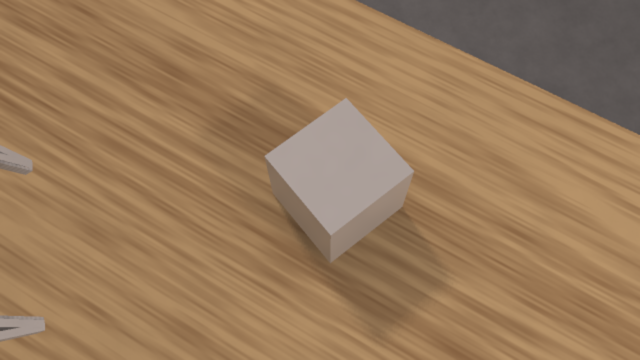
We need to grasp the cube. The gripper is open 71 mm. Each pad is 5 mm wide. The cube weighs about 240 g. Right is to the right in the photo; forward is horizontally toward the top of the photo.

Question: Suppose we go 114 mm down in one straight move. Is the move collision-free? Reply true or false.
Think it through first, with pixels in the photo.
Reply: Path of the gripper's tip: (34, 242) to (113, 293)
Height above the table: 138 mm to 24 mm
Nothing is in the way.
Answer: true
